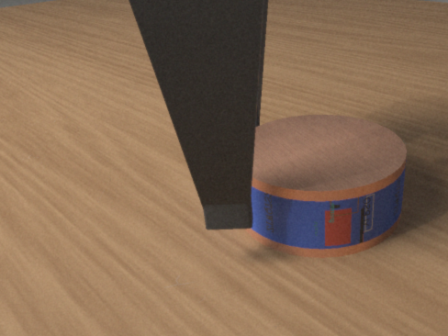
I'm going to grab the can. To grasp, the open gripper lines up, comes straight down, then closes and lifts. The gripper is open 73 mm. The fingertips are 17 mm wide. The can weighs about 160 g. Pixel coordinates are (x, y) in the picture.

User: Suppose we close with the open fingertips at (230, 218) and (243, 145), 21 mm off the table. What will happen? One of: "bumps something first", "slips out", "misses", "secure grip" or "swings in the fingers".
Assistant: slips out
